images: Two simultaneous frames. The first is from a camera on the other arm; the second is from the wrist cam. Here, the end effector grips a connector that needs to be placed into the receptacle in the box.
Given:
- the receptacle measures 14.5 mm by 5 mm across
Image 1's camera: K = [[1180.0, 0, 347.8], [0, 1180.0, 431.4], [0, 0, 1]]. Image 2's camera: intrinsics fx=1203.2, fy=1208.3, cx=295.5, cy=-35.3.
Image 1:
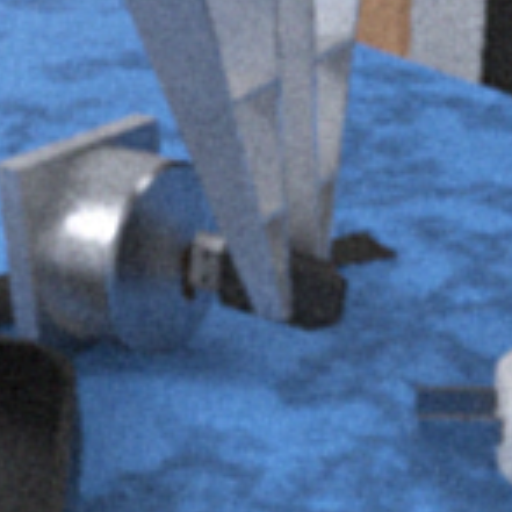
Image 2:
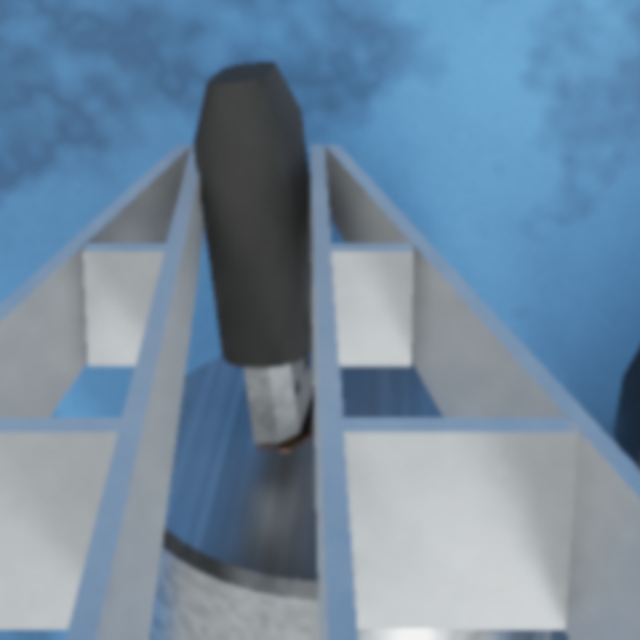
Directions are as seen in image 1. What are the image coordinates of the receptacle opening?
(188, 273)
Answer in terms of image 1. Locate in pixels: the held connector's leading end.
(194, 259)
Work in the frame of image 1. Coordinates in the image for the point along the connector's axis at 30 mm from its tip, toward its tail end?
(306, 292)
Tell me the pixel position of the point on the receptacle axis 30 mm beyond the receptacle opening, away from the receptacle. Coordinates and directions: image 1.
(293, 298)
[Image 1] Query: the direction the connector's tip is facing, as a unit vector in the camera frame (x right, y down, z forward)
[-0.91, -0.30, 0.27]
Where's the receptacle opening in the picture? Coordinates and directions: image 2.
(292, 409)
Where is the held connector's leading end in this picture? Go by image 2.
(287, 413)
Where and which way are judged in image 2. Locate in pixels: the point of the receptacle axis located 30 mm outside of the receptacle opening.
(283, 164)
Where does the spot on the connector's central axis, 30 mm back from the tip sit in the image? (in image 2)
(252, 151)
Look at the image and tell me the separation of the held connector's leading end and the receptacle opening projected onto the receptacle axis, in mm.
2 mm
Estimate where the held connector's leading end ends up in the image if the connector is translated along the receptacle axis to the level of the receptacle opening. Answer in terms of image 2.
(287, 429)
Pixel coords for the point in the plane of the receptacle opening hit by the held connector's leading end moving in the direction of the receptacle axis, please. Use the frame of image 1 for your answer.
(187, 257)
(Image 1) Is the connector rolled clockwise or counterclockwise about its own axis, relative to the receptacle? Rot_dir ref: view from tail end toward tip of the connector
clockwise
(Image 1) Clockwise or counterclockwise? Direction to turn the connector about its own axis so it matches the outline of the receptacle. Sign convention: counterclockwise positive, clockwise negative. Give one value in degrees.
4
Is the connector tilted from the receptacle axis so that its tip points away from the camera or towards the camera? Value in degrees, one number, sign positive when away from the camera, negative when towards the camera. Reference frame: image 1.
-8
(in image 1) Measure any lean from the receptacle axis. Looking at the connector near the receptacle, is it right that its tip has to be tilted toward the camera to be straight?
No
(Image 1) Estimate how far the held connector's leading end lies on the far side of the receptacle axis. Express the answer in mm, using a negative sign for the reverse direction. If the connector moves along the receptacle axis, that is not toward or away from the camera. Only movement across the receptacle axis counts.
-2
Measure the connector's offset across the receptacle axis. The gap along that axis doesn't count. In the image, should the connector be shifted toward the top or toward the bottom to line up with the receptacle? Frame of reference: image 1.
Toward the bottom
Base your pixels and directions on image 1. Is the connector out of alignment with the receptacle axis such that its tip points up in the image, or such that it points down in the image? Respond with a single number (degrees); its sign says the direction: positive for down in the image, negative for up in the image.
-3
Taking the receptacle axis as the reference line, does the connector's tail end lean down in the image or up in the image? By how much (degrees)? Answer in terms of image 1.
down, 3 degrees
